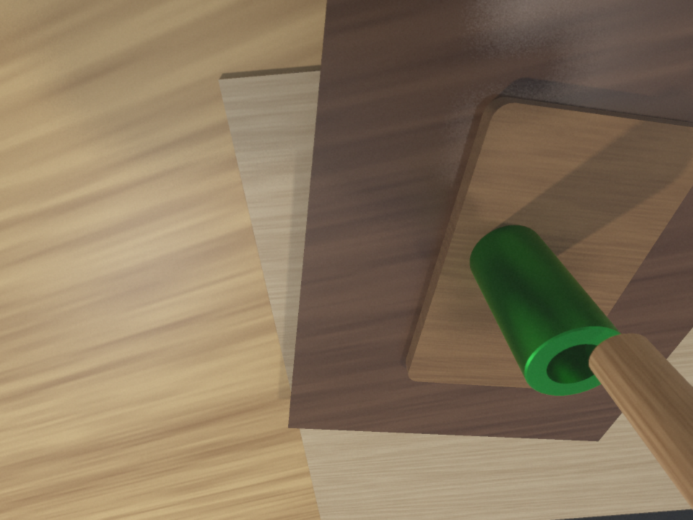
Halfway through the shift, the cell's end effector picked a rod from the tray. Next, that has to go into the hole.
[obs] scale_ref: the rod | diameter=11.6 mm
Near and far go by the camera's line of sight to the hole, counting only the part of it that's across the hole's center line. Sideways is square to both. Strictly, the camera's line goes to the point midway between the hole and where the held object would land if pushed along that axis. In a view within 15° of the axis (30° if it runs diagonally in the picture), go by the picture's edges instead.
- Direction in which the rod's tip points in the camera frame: [-0.05, -0.54, 0.84]
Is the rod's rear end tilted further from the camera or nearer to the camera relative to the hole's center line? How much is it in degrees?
Nearer, 1 degree
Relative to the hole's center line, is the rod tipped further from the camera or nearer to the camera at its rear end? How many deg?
Nearer, 1 degree
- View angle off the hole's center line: 56 degrees
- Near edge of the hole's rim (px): (564, 349)
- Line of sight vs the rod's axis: 56 degrees
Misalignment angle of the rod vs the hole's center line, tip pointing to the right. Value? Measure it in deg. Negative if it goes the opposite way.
-1
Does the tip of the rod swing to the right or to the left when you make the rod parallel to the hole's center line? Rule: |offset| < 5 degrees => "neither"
neither
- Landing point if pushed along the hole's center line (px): (595, 325)
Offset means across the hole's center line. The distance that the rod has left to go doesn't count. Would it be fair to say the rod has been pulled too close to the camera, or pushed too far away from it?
pulled
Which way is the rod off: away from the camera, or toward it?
toward
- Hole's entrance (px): (576, 364)
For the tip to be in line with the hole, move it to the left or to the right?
Left
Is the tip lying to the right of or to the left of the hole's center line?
Right
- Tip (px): (616, 352)
